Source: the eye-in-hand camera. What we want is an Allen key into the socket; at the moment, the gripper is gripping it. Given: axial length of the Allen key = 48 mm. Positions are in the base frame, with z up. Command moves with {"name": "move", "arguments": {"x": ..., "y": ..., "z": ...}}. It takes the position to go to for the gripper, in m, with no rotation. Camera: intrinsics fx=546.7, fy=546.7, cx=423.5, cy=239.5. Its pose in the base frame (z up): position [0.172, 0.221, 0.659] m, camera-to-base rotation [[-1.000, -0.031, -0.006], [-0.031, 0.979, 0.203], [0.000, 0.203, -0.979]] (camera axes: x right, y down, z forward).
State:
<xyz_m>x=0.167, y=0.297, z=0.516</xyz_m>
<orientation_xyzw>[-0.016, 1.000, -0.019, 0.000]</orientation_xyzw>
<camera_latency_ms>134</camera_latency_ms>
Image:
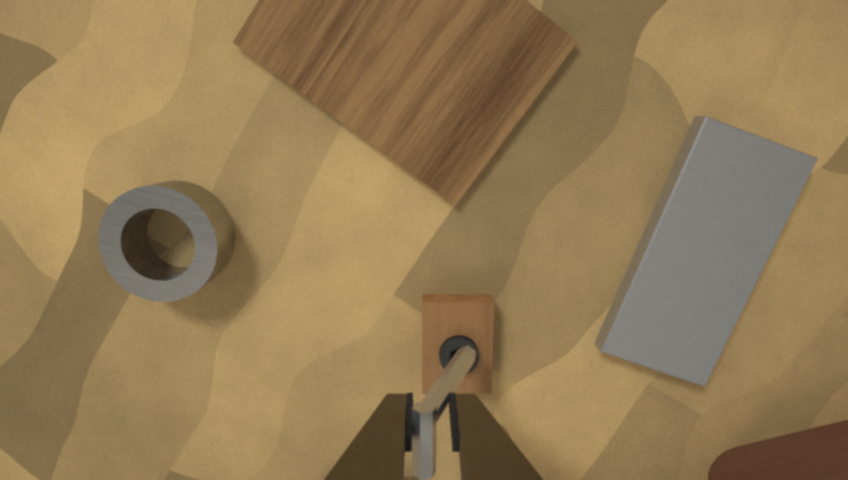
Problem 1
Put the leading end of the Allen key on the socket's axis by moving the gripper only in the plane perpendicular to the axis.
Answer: {"name": "move", "arguments": {"x": 0.169, "y": 0.304, "z": 0.516}}
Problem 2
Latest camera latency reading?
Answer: 134 ms
